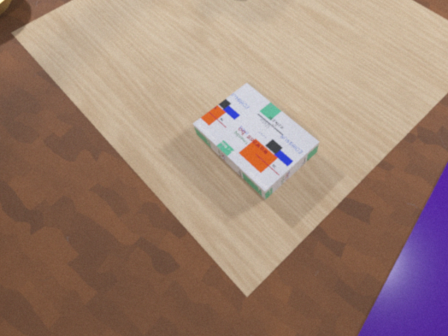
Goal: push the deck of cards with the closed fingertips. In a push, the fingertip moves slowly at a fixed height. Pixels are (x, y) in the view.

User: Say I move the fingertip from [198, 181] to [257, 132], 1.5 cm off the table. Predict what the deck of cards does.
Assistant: It slides along with almost no turn.
